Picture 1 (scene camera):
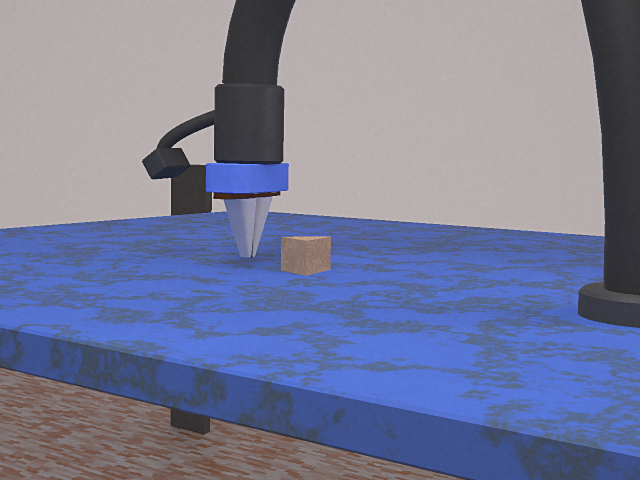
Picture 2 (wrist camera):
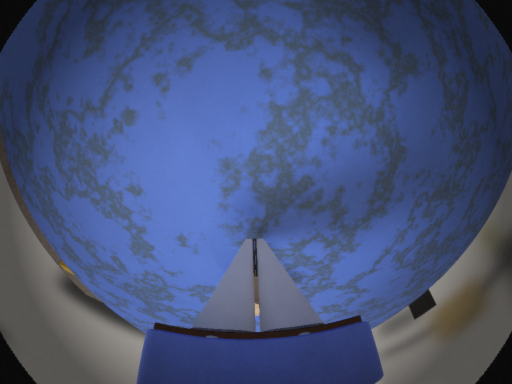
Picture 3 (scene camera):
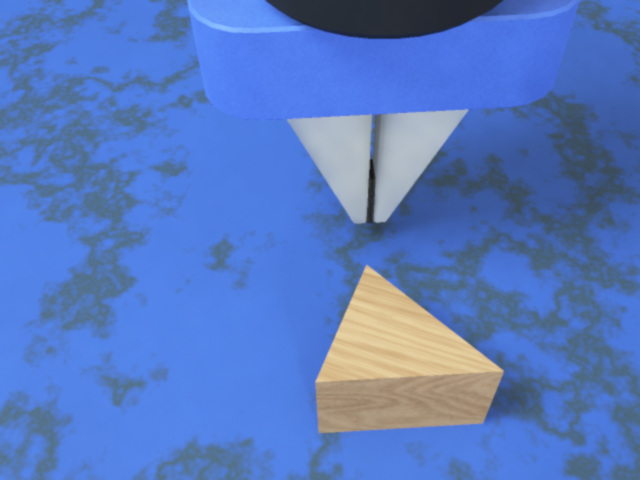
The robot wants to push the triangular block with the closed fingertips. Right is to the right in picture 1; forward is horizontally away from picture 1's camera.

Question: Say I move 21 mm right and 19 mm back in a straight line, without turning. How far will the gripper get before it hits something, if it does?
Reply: All the way
